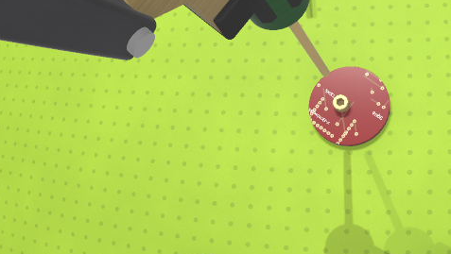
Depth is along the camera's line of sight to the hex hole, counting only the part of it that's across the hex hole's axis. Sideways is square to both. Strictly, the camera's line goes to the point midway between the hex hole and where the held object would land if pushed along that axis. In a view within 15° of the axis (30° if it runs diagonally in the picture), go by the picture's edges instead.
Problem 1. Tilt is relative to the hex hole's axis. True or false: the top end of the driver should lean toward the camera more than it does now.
True

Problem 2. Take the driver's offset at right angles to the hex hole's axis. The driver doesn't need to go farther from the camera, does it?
No, it doesn't.

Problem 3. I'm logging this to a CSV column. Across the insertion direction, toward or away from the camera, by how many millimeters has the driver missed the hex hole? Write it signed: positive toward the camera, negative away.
-3
